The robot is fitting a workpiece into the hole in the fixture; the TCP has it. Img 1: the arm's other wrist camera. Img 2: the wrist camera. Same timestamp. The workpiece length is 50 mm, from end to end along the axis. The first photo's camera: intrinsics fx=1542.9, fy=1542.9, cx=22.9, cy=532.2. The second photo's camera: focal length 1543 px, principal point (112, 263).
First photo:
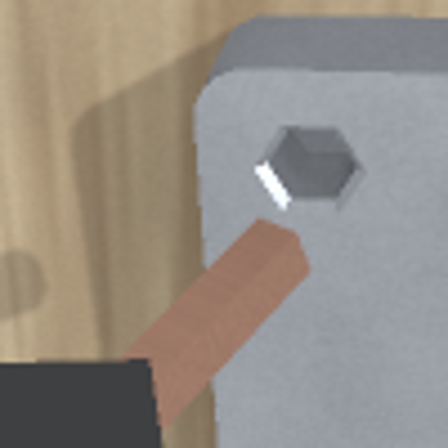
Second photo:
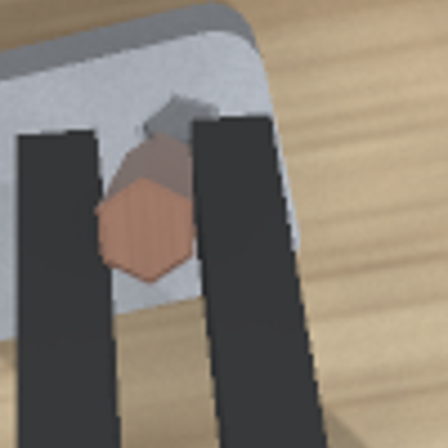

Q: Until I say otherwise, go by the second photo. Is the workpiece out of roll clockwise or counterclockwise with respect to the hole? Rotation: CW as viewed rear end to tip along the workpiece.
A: Clockwise

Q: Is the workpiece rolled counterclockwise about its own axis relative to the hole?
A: No

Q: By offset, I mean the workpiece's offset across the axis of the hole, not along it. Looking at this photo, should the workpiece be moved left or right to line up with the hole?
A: It should be moved right.

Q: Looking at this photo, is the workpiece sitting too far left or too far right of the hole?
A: It's sitting too far left.

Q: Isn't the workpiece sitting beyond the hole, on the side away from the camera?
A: No

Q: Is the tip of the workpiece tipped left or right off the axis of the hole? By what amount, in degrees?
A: 1.5° right

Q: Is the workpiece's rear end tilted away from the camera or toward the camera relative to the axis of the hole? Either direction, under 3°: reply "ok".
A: Toward

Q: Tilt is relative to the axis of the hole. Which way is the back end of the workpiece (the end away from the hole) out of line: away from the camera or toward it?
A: Toward it
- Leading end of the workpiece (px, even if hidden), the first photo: (275, 252)
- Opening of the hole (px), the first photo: (309, 170)
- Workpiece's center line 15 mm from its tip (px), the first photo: (193, 338)
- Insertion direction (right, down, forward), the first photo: [0.32, -0.69, 0.65]
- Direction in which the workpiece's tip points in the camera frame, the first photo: [0.58, -0.62, 0.53]
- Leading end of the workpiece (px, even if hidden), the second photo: (161, 169)
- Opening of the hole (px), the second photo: (181, 138)
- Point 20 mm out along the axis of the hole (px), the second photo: (191, 210)
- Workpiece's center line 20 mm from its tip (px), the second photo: (156, 189)
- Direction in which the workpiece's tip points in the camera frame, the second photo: [0.05, -0.15, 0.99]
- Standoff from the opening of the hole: 10.7 mm
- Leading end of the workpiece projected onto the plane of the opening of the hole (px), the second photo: (157, 133)
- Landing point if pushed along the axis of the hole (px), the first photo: (298, 191)

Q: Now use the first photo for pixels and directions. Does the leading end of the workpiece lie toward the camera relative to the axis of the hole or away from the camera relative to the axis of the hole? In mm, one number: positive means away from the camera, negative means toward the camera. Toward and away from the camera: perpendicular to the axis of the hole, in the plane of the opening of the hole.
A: +2.7

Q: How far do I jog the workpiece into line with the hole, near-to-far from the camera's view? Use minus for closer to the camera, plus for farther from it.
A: -2.7 mm
